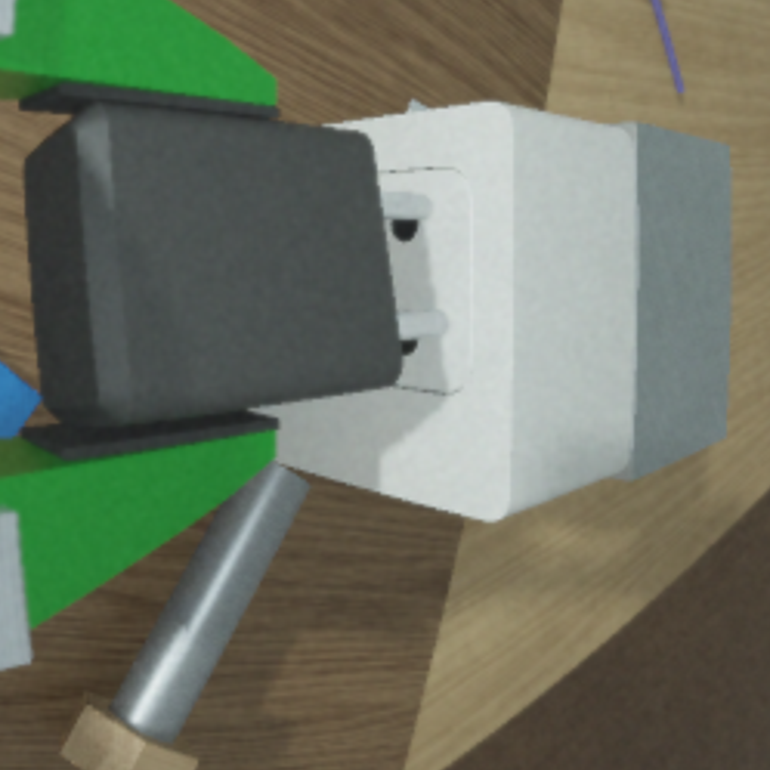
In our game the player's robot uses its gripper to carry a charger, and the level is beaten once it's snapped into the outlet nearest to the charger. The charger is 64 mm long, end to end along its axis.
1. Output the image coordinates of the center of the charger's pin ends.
[432, 264]
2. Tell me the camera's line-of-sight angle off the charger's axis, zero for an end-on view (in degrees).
41.9
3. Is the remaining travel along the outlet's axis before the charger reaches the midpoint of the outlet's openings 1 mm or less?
yes
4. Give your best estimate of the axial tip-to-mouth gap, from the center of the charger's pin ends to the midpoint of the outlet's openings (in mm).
0.2
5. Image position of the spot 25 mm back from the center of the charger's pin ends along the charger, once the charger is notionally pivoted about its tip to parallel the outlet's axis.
[313, 266]
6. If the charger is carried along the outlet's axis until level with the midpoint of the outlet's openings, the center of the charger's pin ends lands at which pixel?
[432, 264]
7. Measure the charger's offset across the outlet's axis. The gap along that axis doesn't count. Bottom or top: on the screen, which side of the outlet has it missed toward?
top
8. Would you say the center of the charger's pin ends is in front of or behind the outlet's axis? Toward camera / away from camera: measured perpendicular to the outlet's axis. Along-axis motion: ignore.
in front
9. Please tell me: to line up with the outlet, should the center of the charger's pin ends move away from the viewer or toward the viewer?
away
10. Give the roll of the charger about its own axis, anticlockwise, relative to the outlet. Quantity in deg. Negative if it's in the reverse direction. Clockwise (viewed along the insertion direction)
11.0
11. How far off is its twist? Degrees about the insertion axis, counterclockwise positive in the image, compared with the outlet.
+11.0
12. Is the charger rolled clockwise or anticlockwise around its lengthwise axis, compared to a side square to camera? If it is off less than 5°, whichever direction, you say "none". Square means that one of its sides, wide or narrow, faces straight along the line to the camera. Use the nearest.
anticlockwise
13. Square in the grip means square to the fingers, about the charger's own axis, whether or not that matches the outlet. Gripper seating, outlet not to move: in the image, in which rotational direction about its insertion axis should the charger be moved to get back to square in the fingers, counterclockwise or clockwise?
Clockwise
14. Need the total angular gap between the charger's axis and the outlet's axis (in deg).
0.0
